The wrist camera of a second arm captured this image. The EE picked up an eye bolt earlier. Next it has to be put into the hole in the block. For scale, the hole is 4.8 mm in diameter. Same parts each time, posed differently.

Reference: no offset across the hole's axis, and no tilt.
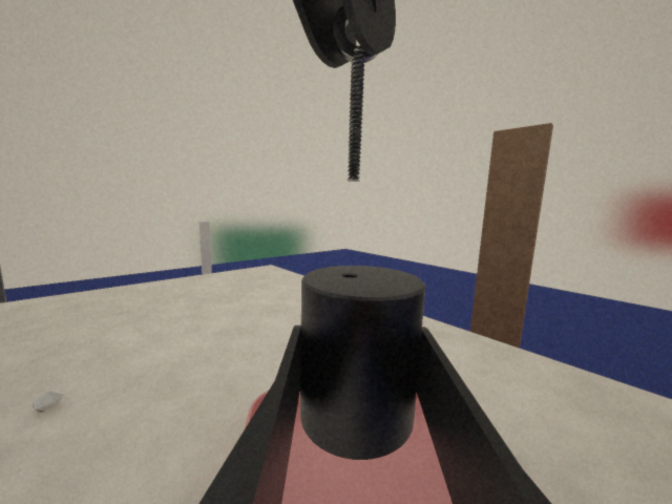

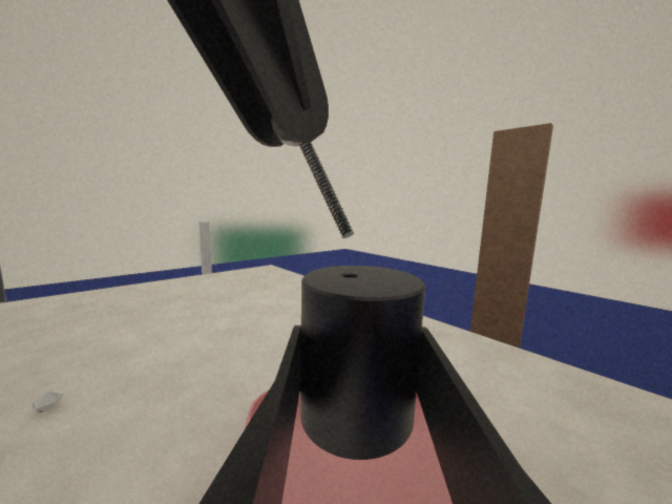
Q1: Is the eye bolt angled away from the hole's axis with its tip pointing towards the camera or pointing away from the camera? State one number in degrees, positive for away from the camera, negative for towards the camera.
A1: -19

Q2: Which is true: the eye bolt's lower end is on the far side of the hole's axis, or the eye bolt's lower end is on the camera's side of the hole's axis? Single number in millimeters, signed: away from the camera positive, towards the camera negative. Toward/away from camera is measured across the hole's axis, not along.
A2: -5

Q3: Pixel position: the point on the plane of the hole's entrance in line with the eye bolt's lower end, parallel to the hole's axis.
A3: (347, 279)

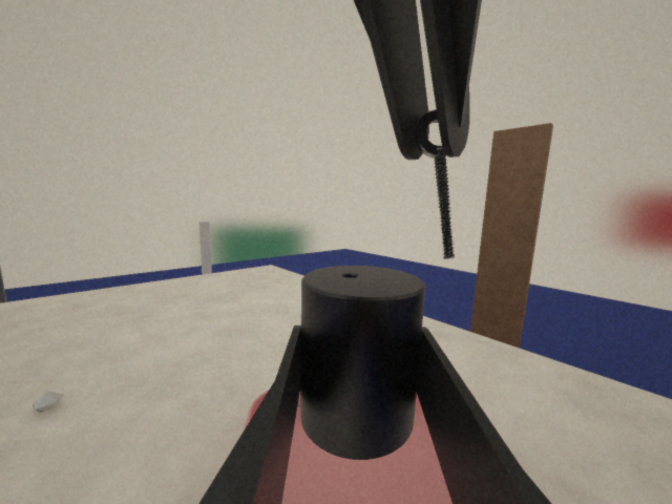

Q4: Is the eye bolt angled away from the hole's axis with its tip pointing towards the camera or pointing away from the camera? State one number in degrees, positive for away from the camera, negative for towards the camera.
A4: -5

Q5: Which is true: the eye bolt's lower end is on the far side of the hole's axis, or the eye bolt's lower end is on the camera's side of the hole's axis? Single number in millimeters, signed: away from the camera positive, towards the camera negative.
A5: 9

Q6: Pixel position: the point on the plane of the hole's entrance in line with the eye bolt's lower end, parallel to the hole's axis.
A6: (447, 276)

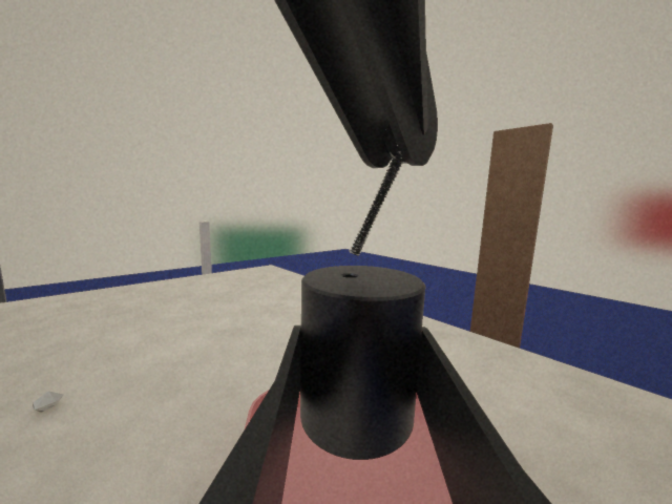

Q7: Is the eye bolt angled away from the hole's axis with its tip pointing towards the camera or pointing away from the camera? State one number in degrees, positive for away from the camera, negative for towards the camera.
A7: 1

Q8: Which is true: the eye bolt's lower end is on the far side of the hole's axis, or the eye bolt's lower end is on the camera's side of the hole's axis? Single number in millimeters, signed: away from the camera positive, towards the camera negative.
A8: 6

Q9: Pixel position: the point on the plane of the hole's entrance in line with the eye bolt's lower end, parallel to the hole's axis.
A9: (353, 271)

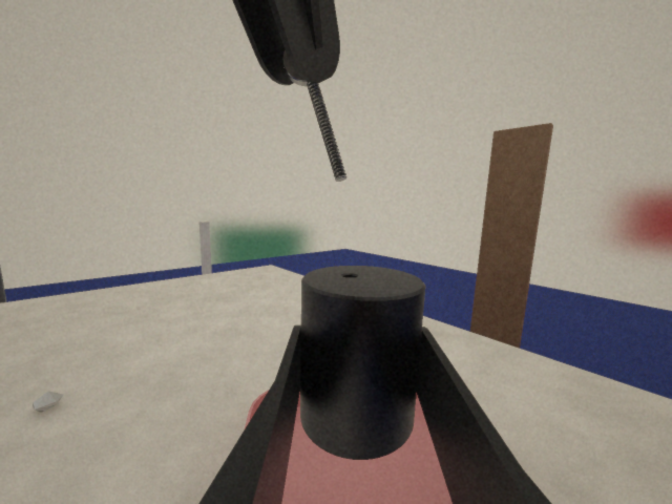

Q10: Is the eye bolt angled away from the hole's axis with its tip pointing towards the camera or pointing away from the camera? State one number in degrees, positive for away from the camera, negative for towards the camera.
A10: -13

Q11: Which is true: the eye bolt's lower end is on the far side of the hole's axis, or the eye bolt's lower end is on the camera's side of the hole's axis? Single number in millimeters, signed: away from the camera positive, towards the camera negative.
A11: 4

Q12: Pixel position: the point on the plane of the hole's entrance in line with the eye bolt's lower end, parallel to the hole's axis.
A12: (338, 271)

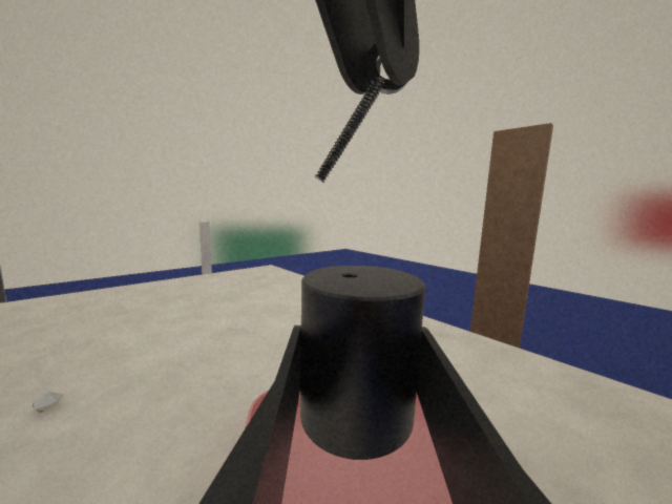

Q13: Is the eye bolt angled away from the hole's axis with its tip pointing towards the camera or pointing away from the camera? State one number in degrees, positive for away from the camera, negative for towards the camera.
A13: -2

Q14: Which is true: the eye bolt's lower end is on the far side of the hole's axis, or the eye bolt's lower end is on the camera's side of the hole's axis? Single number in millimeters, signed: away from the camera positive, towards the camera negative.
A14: 5

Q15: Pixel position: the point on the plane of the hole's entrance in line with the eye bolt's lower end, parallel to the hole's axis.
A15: (317, 270)

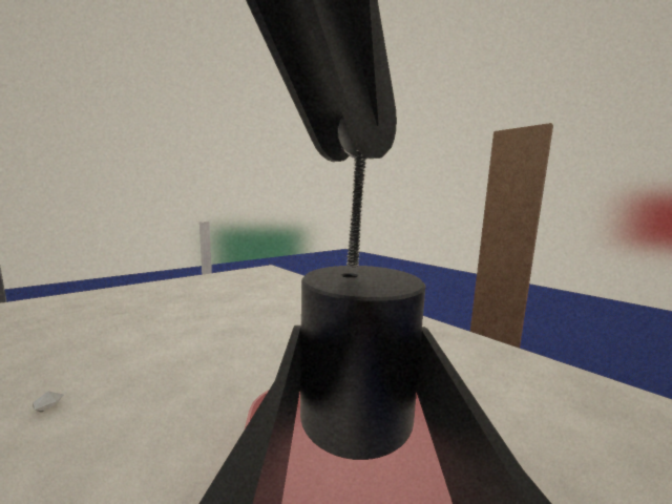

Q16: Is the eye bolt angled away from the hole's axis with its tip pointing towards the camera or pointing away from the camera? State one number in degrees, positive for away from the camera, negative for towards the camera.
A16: 1

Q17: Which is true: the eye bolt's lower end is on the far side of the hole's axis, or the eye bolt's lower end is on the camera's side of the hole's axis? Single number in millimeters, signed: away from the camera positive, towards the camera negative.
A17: 1

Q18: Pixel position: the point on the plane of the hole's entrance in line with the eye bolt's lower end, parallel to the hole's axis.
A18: (352, 274)

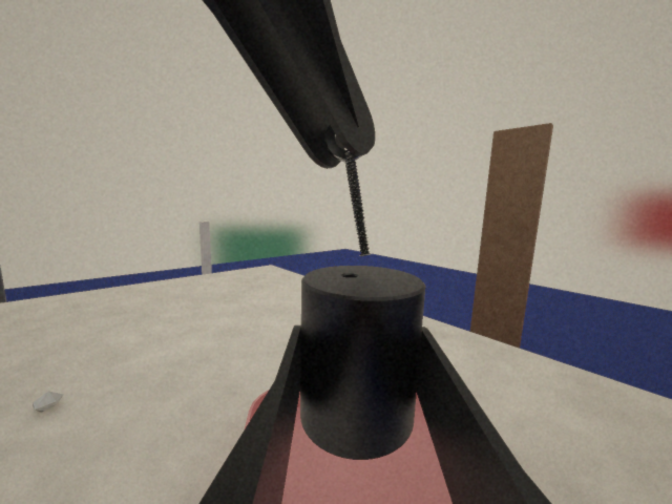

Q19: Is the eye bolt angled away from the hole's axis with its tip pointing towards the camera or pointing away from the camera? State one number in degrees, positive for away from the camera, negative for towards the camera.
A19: -9

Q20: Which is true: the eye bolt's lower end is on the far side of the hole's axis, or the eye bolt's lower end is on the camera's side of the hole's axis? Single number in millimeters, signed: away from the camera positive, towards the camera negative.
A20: 8

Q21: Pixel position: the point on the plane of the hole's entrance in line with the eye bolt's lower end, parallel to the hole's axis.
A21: (364, 270)
